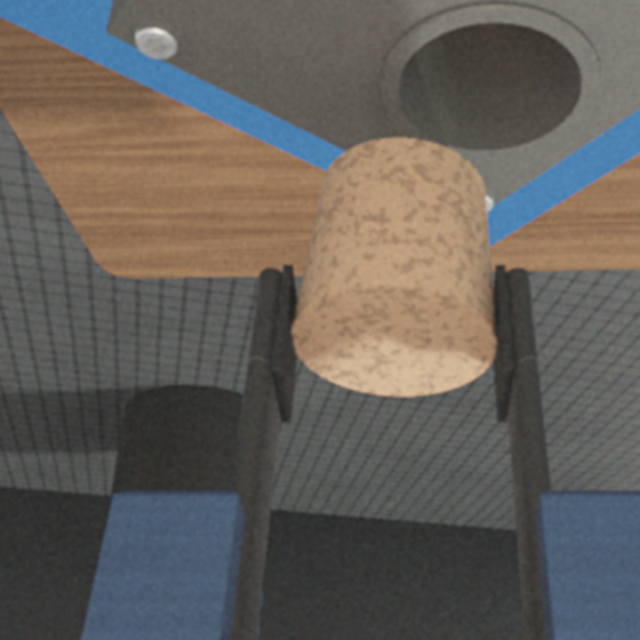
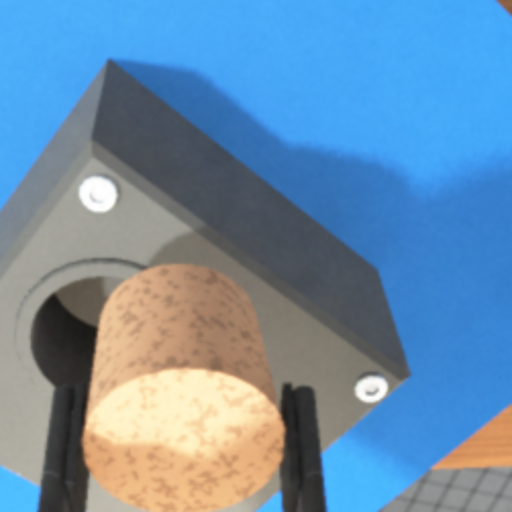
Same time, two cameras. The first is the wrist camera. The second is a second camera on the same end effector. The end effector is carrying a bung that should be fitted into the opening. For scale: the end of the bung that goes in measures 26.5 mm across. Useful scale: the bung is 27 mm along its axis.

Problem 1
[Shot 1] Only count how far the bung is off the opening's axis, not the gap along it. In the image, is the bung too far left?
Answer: Yes

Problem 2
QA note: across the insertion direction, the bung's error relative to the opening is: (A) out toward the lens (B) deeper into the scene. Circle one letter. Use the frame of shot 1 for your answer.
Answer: B

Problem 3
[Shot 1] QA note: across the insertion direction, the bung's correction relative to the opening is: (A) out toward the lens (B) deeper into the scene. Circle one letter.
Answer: A

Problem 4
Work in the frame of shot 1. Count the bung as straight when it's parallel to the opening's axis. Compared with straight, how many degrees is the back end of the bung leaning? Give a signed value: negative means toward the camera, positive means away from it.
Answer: -5°

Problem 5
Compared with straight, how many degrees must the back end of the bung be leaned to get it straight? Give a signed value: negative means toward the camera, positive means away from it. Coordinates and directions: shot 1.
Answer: +5°

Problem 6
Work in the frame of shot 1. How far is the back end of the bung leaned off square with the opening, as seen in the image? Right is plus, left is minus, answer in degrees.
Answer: -2°

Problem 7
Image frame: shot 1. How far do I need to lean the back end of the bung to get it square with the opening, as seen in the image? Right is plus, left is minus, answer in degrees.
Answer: 2°

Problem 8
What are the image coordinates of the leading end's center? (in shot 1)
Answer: (403, 197)

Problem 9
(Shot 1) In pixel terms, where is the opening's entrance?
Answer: (489, 91)

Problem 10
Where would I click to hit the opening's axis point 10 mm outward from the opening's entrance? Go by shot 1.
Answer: (491, 145)

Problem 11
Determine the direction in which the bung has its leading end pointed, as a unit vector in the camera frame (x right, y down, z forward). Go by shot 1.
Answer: [0.05, -0.84, 0.54]

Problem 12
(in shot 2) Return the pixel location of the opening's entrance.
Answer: (108, 345)

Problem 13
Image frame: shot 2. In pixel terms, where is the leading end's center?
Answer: (178, 330)

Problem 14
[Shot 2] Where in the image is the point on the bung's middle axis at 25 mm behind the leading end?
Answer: (184, 439)

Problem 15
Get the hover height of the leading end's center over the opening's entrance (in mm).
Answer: 11.7 mm

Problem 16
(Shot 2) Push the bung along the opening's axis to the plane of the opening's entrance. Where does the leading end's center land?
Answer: (179, 294)

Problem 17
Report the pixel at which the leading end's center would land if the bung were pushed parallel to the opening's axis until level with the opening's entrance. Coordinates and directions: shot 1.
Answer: (404, 136)
